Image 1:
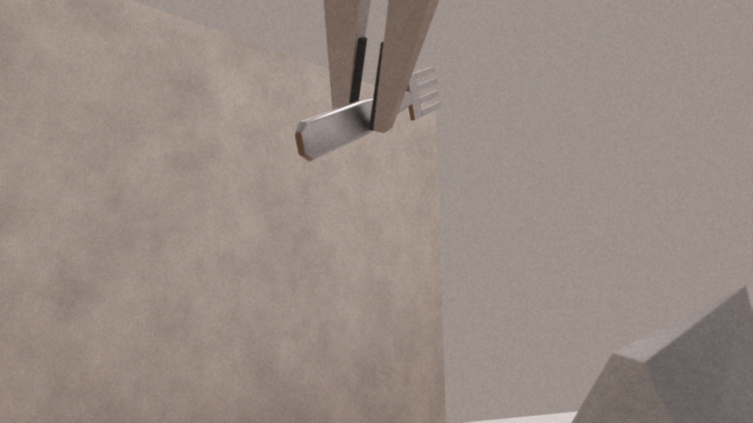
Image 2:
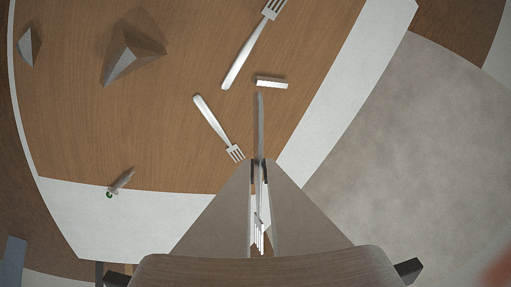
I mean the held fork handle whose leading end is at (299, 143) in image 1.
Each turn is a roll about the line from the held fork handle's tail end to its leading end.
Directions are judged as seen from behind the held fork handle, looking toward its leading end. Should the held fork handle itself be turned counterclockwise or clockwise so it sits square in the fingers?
Counterclockwise
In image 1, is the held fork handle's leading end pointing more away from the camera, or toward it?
Toward
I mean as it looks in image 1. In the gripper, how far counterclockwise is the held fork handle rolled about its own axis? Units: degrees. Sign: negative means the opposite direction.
19
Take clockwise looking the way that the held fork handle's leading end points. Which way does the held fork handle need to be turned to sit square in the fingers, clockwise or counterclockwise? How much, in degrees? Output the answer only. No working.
Counterclockwise, 19°
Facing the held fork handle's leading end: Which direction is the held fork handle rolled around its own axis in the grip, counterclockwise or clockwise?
Counterclockwise
